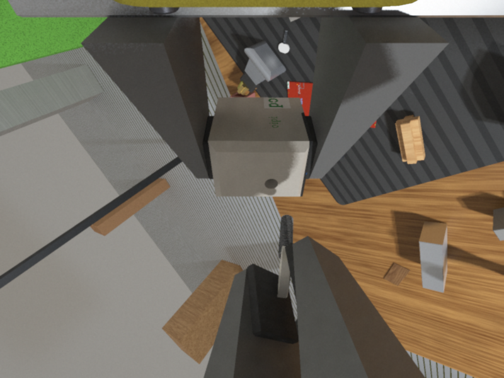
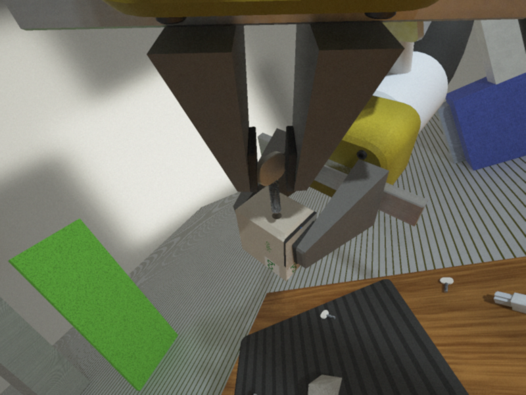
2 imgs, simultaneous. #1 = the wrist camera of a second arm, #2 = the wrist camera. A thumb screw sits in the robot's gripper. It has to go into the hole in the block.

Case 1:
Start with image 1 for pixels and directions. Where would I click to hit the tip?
(287, 218)
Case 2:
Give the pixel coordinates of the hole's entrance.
(271, 183)
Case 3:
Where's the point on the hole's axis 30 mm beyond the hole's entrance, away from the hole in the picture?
(277, 264)
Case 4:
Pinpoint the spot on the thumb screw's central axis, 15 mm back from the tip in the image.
(285, 258)
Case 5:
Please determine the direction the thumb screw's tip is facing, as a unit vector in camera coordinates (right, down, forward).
[0.13, -0.64, 0.76]
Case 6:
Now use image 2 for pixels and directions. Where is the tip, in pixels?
(276, 210)
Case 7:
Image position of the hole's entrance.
(276, 215)
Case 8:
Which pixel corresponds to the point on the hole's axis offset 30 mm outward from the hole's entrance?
(274, 160)
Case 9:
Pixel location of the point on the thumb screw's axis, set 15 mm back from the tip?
(272, 179)
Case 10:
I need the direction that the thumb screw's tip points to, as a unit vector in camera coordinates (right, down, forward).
[0.12, 0.80, 0.59]
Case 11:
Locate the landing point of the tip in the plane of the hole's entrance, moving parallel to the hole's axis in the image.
(277, 227)
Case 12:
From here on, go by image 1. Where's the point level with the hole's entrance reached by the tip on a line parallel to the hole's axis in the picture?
(284, 195)
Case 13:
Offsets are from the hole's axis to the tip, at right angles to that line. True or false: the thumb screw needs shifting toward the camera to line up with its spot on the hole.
True
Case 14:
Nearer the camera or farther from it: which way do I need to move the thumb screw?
Nearer the camera.
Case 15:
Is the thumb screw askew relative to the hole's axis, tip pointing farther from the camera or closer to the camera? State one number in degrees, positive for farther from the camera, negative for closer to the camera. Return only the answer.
+5
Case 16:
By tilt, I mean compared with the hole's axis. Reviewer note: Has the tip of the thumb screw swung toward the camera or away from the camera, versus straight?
The tip has swung 5° away from the camera.
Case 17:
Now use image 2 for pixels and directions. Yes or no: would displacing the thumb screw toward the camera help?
No
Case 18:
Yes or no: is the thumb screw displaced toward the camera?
Yes
